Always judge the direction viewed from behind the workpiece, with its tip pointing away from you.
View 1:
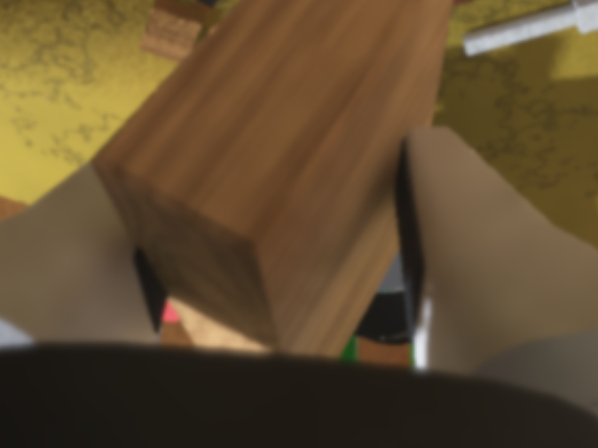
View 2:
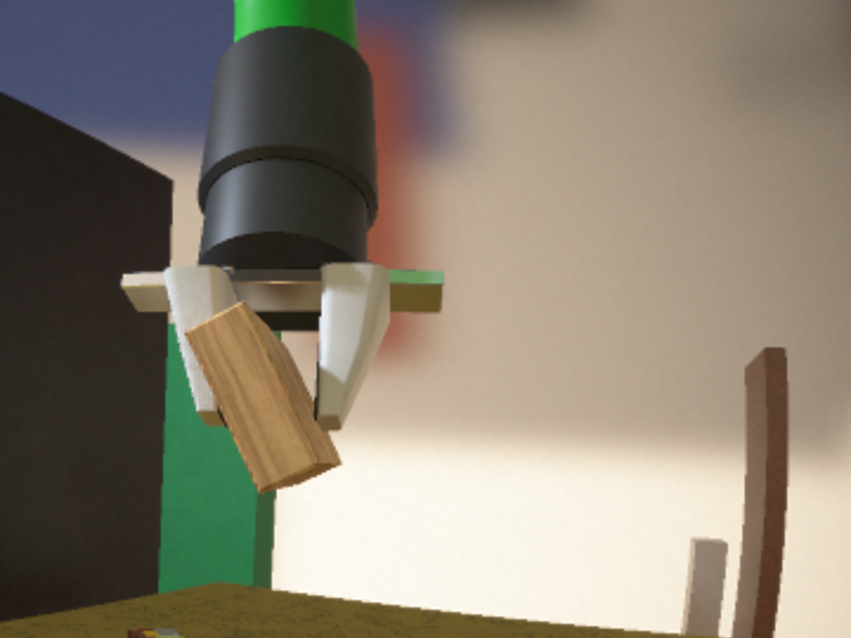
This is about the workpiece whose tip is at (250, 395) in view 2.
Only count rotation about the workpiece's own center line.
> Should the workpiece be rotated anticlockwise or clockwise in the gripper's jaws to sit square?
Anticlockwise

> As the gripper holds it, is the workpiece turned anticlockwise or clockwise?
Clockwise

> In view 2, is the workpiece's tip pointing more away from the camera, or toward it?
Toward

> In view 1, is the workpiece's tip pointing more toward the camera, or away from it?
Away
